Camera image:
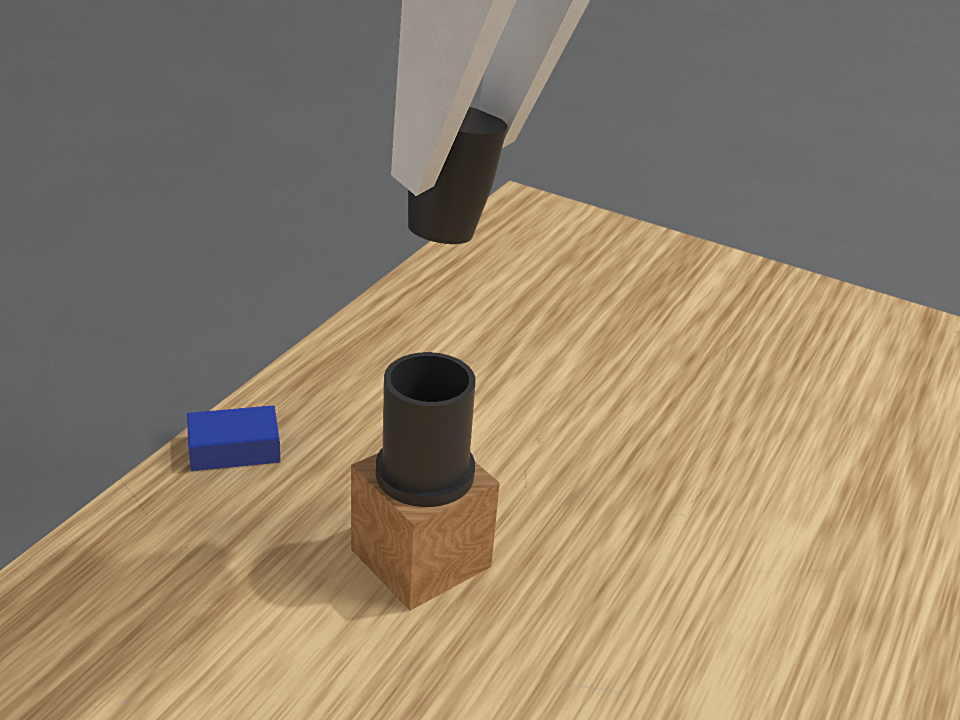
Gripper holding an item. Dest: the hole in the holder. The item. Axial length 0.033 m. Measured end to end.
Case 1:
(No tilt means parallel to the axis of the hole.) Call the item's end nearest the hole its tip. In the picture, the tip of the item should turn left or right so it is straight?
right
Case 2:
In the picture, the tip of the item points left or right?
left
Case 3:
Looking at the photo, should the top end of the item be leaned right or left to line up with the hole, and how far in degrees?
Left, 7°
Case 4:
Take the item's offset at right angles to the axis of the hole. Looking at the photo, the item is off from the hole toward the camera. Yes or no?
No
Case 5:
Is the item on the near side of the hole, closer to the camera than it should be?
No
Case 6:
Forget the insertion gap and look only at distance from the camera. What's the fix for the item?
Move it toward the camera.
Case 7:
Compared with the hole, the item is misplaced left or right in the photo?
Right
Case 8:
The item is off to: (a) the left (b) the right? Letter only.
b
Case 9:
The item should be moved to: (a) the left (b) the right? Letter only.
a
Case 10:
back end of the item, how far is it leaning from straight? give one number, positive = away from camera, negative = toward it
+7°
